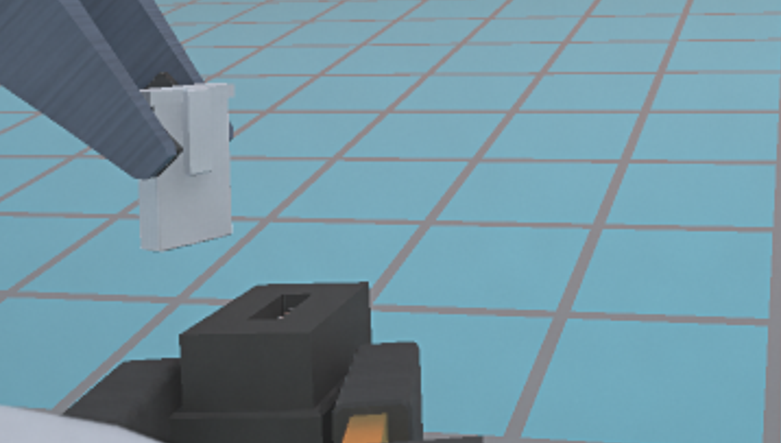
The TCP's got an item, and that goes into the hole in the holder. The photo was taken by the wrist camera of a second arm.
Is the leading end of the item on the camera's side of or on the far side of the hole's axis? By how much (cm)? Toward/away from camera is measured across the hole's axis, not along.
far side, 0.68 cm
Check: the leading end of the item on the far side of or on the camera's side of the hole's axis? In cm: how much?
far side, 0.68 cm
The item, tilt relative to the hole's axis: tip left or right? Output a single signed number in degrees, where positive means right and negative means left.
-1
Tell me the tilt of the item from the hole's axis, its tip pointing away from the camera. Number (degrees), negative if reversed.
1
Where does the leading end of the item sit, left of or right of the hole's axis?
left
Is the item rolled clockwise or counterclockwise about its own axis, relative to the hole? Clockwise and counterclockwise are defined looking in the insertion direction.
clockwise
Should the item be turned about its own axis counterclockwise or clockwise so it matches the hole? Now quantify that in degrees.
counterclockwise, 27°
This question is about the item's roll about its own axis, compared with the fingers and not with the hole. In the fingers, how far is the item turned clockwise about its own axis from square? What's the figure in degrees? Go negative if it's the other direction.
27
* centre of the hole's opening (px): (281, 306)
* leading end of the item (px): (187, 242)
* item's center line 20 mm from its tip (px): (183, 106)
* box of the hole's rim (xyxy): [246, 293, 313, 319]
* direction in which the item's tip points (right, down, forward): [0.02, 1.00, 0.03]
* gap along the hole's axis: 0.94 cm
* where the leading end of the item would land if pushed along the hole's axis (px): (191, 306)
